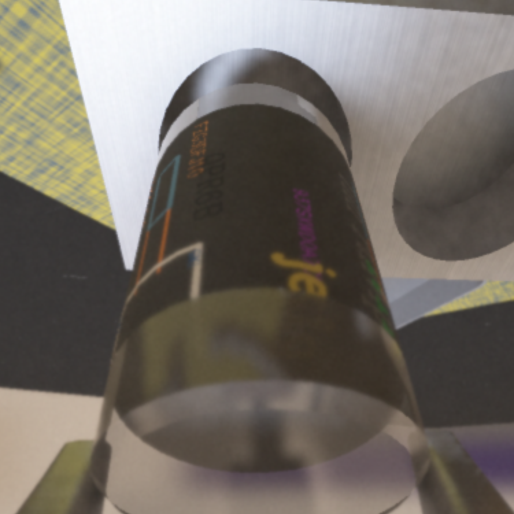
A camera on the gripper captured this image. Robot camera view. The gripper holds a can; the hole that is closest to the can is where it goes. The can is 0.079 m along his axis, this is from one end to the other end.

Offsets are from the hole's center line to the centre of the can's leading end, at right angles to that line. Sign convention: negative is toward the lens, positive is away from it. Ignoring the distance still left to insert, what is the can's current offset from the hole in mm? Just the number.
2
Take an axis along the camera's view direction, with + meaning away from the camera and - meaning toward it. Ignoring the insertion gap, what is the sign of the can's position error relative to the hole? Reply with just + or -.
+
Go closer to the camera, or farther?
Closer.
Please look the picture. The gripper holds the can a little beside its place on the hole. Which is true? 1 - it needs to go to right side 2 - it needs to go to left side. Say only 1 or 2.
1
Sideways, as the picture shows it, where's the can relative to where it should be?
Too far left
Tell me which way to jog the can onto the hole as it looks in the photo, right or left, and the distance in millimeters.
Right, 1 millimeter
